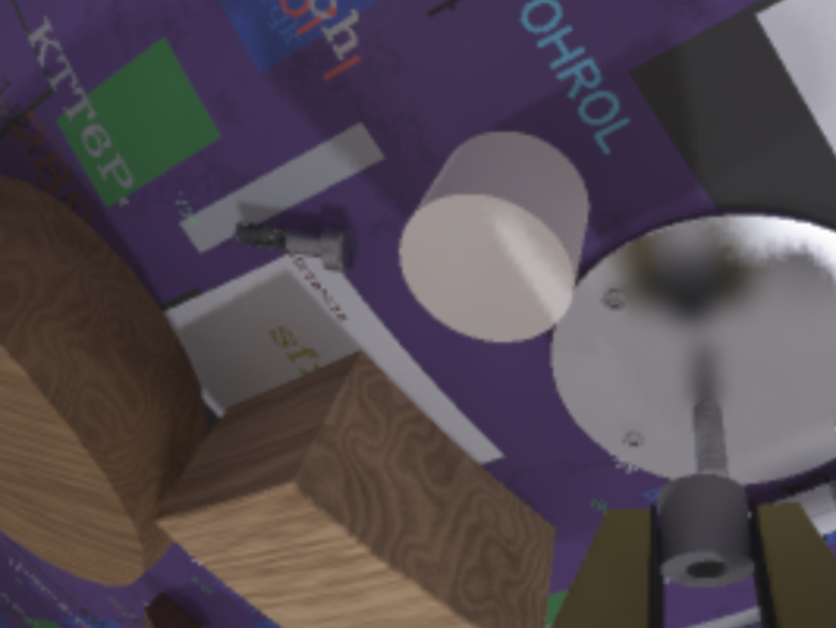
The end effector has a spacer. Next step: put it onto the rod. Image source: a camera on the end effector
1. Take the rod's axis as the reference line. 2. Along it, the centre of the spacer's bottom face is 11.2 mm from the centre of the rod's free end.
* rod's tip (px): x=712, y=478
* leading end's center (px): x=702, y=494
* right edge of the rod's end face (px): x=729, y=478
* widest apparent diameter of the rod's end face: 32 px
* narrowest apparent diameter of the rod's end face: 19 px
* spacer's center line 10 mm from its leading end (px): x=705, y=539
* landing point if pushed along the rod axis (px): x=699, y=452
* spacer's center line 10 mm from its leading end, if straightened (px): x=705, y=535
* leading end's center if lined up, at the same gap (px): x=716, y=520
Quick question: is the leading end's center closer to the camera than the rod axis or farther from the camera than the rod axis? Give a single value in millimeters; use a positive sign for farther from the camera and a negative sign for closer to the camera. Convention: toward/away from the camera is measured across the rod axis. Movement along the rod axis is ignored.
-8
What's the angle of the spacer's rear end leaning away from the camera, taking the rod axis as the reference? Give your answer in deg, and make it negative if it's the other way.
9
